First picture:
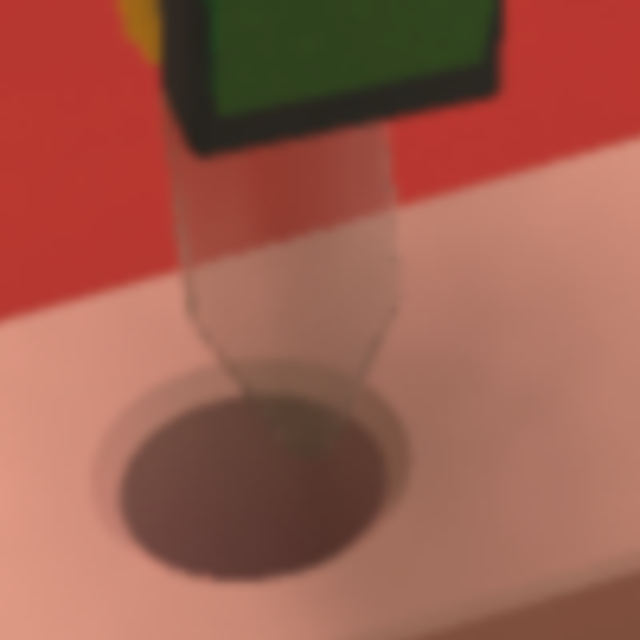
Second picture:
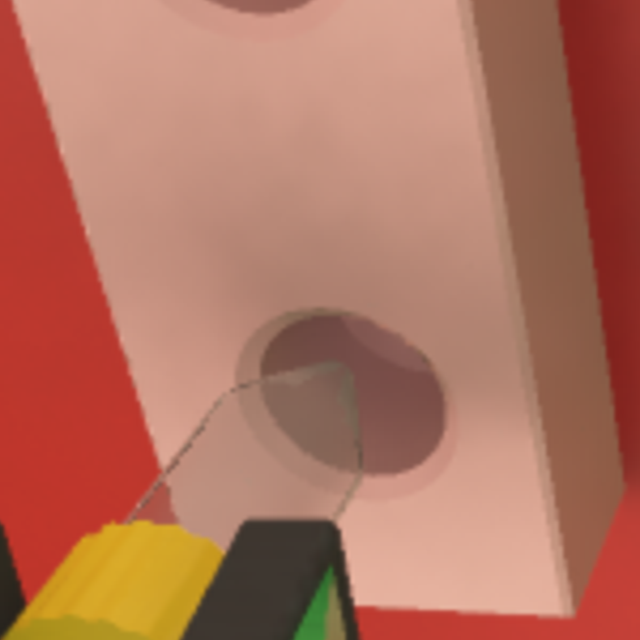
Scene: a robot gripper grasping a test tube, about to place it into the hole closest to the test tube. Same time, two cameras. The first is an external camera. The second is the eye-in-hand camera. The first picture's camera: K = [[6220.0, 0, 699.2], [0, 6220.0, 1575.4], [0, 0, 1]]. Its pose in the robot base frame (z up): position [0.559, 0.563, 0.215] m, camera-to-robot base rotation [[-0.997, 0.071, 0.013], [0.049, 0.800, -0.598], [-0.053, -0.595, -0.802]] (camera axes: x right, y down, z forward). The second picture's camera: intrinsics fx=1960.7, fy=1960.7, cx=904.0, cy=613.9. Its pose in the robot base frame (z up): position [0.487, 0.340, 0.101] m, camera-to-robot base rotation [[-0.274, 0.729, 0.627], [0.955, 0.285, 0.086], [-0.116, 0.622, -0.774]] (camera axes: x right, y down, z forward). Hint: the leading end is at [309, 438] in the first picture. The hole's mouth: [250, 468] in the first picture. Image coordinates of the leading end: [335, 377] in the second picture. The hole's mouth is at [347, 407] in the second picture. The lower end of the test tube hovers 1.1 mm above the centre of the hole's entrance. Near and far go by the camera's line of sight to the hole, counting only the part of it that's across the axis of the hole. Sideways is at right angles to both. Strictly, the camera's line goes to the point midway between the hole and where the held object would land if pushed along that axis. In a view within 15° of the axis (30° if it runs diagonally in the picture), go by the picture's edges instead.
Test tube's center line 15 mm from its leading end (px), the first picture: [286, 228]
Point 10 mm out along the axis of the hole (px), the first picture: [230, 331]
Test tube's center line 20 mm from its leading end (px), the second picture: [234, 523]
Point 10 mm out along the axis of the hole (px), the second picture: [302, 479]
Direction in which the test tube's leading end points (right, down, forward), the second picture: [0.12, -0.60, 0.79]
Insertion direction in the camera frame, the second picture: [0.12, -0.62, 0.77]
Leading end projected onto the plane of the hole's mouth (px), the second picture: [340, 369]
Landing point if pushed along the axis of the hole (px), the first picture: [311, 453]
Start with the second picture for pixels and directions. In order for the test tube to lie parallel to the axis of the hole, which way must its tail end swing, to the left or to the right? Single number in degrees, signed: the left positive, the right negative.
-1
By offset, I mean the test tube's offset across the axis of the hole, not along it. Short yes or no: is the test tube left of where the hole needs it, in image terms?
Yes
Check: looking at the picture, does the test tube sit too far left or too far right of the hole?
Too far left
